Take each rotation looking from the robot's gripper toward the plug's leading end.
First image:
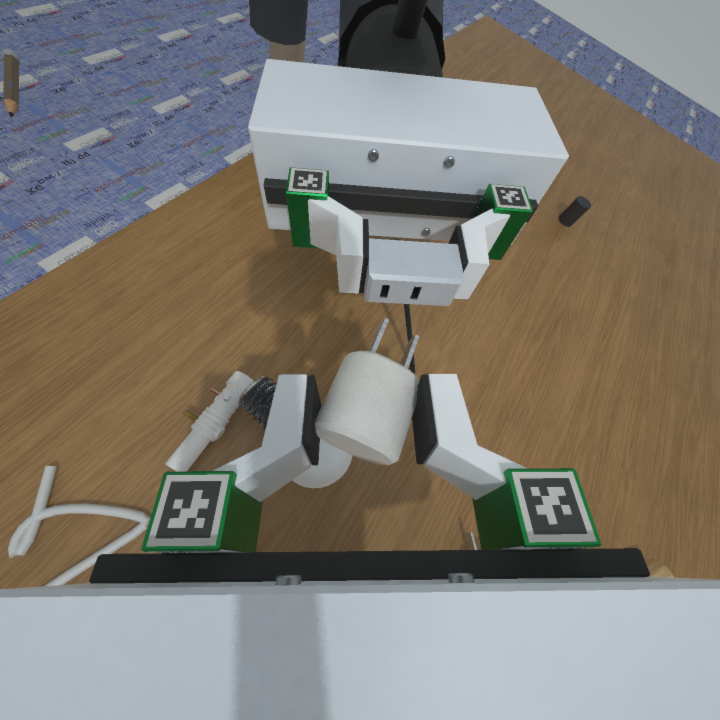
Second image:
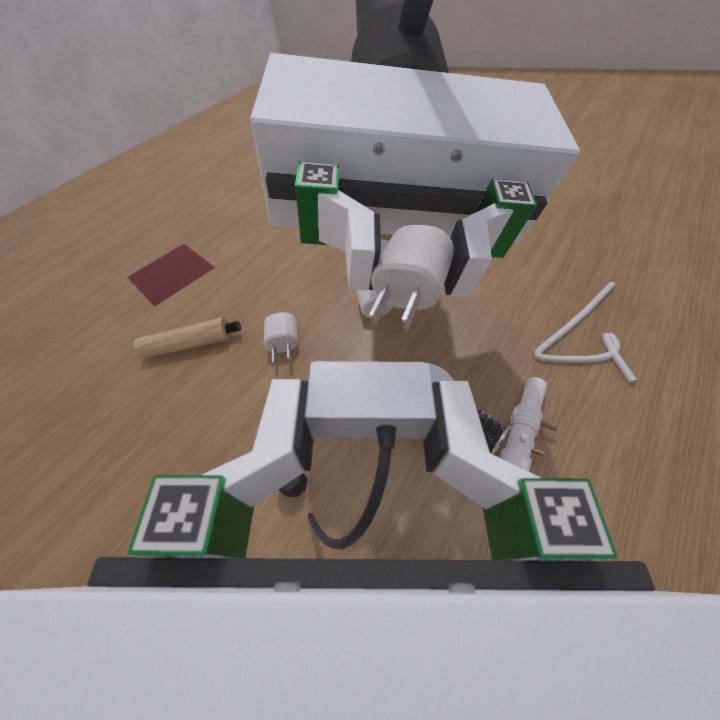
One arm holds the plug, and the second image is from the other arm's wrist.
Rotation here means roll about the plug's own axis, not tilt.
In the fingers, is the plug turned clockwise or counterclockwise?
Clockwise
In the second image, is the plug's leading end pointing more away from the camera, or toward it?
Toward
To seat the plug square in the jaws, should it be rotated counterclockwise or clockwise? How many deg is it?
19° counterclockwise
